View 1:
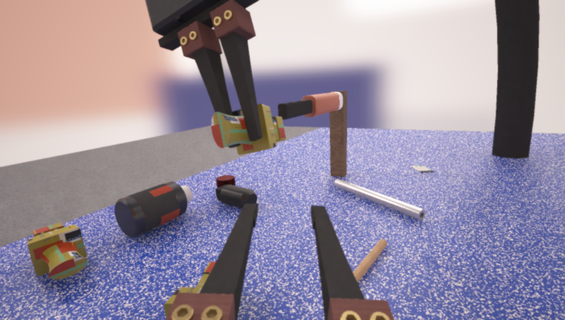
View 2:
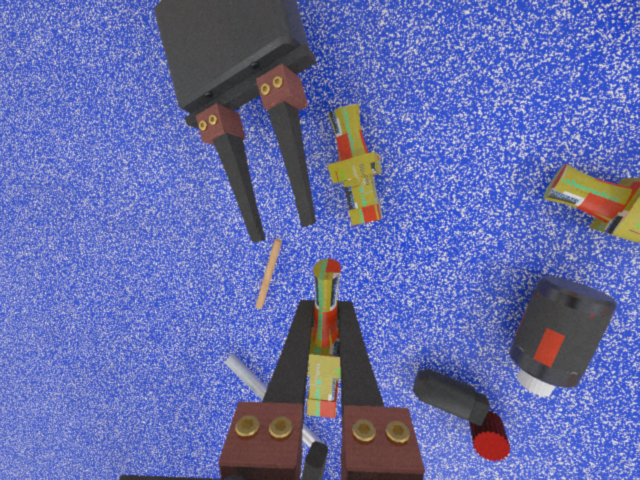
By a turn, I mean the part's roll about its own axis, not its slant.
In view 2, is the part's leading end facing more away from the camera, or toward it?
Away

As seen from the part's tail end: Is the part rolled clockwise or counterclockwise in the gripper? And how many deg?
Clockwise, 5°

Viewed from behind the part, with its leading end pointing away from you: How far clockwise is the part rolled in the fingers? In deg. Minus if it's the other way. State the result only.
5

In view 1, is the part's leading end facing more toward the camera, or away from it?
Away

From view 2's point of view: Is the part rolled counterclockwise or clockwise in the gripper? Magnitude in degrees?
Clockwise, 5°

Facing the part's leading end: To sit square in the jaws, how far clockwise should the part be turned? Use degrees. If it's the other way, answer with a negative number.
5
